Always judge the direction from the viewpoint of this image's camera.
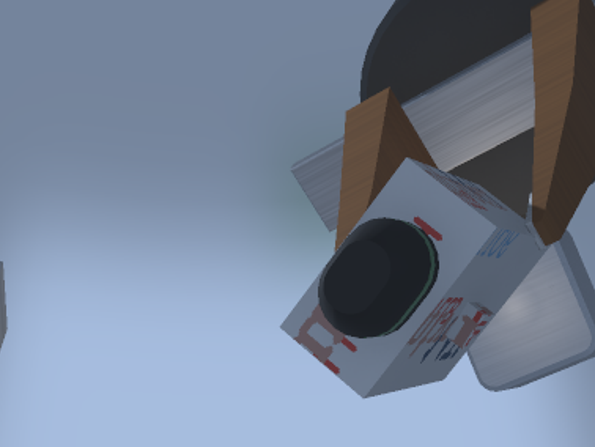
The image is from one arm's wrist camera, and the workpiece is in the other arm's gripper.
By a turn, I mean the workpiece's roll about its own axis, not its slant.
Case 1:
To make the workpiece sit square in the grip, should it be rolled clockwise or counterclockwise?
clockwise
